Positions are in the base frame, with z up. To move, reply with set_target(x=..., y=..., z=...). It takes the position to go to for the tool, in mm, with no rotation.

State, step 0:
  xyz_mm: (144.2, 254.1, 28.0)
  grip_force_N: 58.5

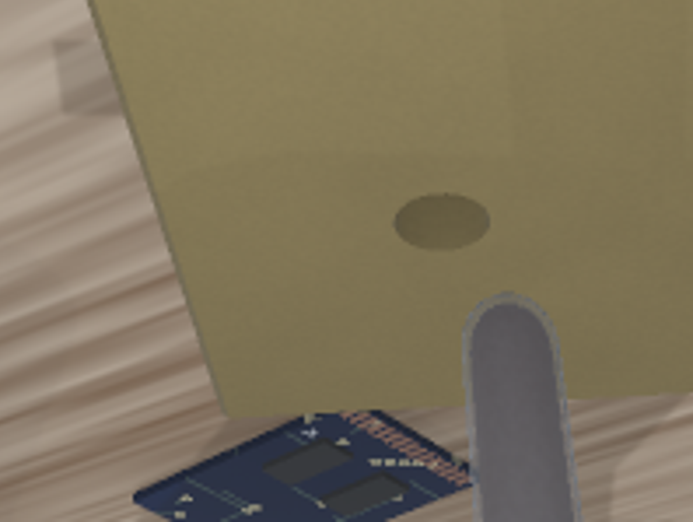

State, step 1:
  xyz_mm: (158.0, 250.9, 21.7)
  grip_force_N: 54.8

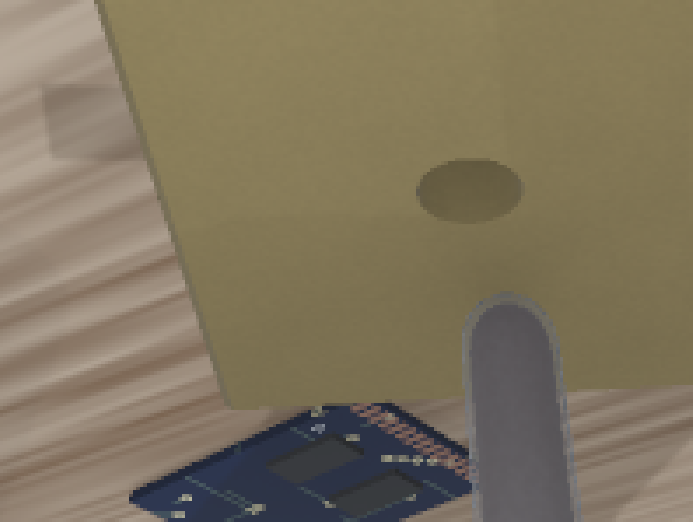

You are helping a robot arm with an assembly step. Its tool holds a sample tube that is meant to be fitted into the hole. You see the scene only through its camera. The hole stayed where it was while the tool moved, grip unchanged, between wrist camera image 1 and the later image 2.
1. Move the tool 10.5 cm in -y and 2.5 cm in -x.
set_target(x=133.0, y=145.9, z=21.7)
